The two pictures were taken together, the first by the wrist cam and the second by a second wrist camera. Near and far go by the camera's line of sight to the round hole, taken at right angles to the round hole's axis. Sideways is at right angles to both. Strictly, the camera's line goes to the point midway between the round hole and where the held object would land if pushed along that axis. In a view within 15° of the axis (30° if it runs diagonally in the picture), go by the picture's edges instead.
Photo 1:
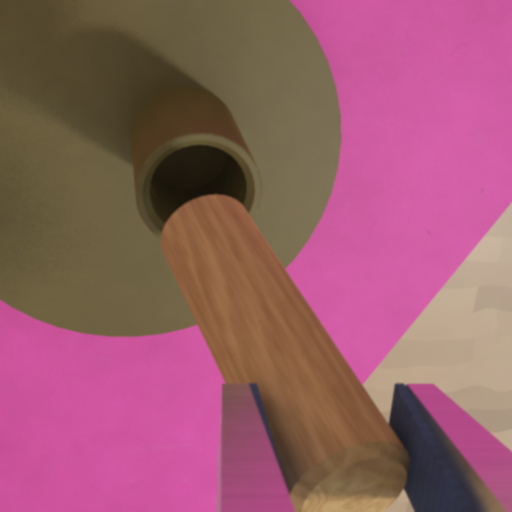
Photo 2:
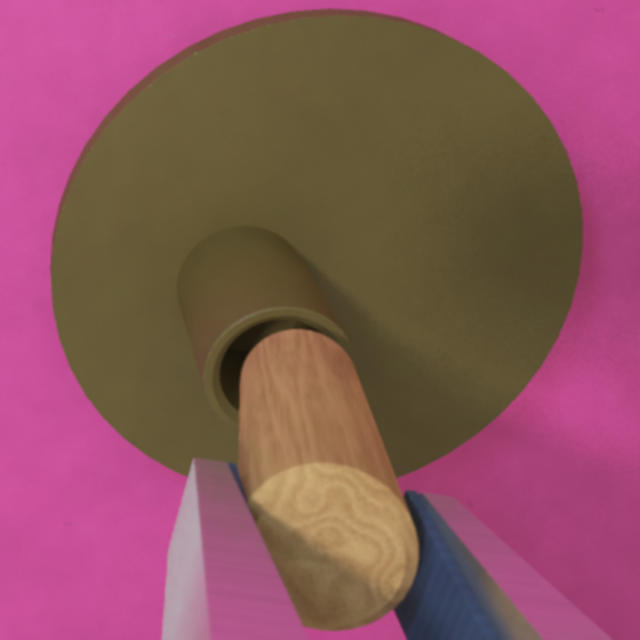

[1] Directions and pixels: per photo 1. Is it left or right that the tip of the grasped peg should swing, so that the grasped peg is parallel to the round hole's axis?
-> Right

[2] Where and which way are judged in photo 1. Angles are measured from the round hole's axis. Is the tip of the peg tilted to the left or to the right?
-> The tip is tilted to the left.

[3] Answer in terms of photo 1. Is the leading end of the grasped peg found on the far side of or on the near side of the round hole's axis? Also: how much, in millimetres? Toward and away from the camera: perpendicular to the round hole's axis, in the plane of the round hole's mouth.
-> 5.3 mm to the far side

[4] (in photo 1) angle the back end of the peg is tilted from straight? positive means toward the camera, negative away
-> -15°
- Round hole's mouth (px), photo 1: (198, 193)
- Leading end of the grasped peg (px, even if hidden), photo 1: (202, 228)
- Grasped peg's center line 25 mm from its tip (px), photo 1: (236, 289)
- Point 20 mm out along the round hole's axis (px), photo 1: (206, 223)
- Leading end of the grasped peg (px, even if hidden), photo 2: (298, 382)
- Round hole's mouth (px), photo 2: (279, 376)
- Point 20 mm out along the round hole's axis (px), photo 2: (300, 424)
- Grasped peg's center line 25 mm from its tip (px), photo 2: (304, 419)
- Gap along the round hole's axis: 11.9 mm
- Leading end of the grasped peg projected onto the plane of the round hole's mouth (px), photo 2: (285, 355)
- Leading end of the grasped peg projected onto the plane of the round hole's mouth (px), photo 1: (198, 210)
